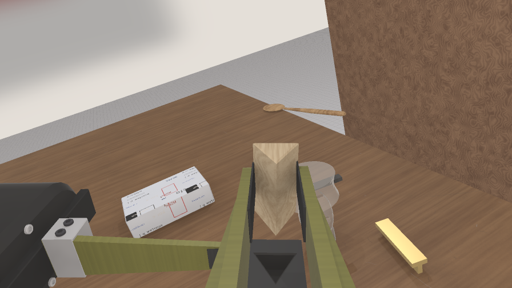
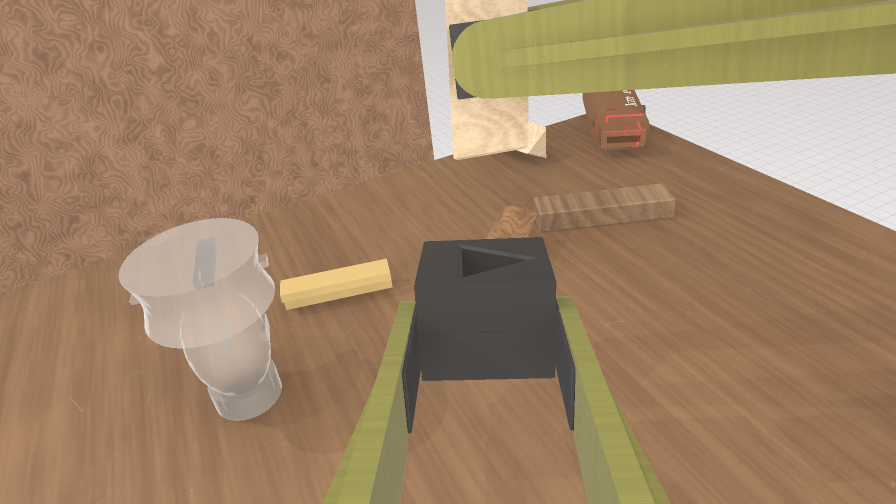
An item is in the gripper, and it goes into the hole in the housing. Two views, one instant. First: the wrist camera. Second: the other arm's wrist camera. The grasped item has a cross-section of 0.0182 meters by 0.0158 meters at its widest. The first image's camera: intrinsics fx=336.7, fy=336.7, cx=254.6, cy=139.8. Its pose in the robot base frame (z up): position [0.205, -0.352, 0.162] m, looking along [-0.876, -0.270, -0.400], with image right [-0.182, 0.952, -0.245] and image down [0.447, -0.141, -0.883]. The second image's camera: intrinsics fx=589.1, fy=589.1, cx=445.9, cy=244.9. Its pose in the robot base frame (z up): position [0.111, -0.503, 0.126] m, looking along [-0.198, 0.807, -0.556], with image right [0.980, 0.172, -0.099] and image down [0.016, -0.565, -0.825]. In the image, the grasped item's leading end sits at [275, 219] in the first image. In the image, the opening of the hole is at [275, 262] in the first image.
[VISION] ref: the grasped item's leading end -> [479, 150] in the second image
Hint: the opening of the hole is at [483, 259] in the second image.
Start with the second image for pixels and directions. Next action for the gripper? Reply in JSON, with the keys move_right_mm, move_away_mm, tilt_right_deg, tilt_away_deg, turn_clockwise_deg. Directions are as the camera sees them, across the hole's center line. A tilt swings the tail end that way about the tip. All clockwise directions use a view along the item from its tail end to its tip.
{"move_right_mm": 0.0, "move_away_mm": 0.0, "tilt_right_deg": 0, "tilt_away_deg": 0, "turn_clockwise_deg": 0}
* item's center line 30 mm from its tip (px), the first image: [275, 158]
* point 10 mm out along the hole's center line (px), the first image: [275, 246]
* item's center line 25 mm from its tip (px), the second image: [474, 27]
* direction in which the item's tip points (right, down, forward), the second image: [0.06, 0.93, 0.36]
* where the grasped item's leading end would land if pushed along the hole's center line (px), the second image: [483, 259]
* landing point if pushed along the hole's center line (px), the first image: [275, 262]
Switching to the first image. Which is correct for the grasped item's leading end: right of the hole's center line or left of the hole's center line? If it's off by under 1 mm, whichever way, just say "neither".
neither
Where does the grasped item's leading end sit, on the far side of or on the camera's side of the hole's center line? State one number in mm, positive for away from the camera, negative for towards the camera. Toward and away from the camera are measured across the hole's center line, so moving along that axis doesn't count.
0.0
